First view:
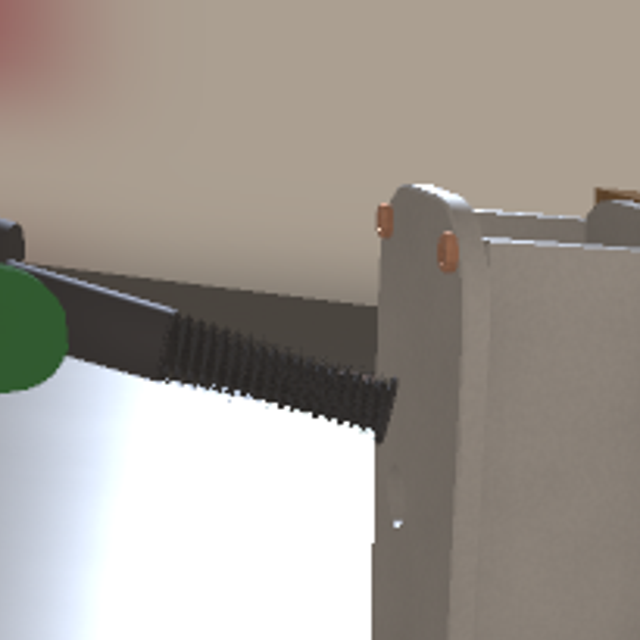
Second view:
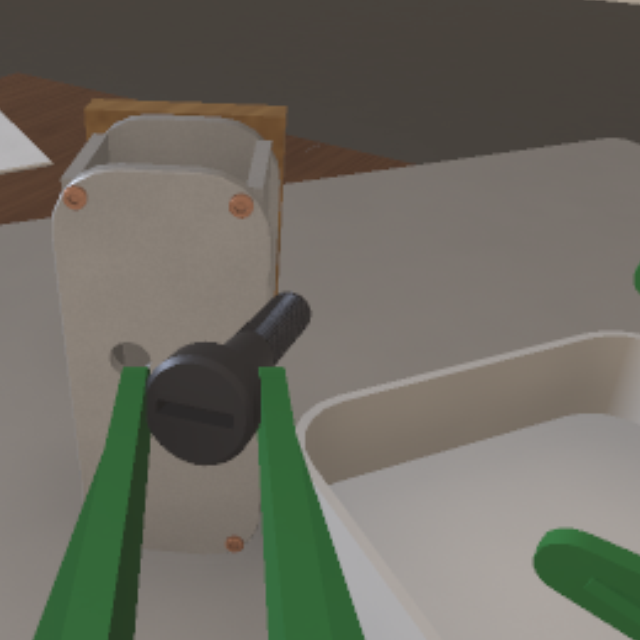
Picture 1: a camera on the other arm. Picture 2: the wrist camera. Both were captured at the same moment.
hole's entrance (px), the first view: (396, 495)
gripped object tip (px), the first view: (389, 411)
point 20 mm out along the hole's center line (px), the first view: (244, 497)
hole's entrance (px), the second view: (130, 359)
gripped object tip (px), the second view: (290, 312)
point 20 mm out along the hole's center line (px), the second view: (107, 422)
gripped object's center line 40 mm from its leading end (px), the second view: (210, 396)
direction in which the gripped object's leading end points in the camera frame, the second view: [0.34, -0.31, 0.89]
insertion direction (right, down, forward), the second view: [0.12, -0.54, 0.83]
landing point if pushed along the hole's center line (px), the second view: (292, 287)
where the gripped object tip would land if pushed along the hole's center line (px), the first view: (470, 412)
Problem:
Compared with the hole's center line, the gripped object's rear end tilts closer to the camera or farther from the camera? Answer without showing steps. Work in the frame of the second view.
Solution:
closer
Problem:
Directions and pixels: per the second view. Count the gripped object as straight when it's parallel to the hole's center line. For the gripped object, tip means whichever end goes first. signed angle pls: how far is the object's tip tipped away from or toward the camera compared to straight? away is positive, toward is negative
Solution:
+10.4°
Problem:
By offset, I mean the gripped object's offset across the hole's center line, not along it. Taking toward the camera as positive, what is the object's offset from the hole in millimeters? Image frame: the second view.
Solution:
24.9 mm
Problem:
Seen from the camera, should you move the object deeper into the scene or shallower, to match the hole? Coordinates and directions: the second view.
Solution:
Deeper
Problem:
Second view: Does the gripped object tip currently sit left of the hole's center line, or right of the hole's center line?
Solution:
right
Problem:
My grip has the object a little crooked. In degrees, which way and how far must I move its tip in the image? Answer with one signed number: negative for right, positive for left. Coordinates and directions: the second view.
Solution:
15.9°
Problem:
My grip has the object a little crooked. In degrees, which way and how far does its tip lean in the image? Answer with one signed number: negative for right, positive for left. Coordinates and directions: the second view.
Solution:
-15.9°
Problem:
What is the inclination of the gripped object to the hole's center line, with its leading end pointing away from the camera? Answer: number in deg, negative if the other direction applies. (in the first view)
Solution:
-10.0
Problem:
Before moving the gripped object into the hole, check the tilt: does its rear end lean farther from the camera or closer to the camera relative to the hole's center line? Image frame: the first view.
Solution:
farther
